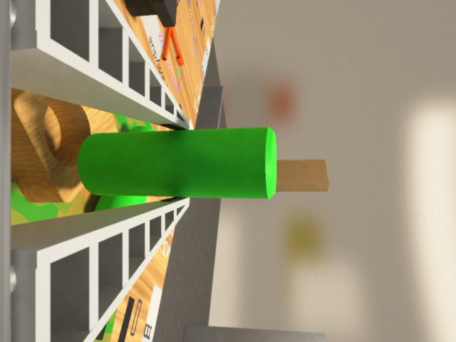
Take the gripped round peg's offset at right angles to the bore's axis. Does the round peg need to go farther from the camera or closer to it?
Farther from the camera, by 2 mm.
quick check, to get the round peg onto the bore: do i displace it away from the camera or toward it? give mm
away from the camera, 2 mm
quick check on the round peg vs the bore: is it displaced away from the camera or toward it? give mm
toward the camera, 2 mm
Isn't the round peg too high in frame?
No
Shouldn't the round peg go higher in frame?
Yes
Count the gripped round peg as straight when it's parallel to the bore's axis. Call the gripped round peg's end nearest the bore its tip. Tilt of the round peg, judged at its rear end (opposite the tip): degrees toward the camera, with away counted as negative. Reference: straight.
6°
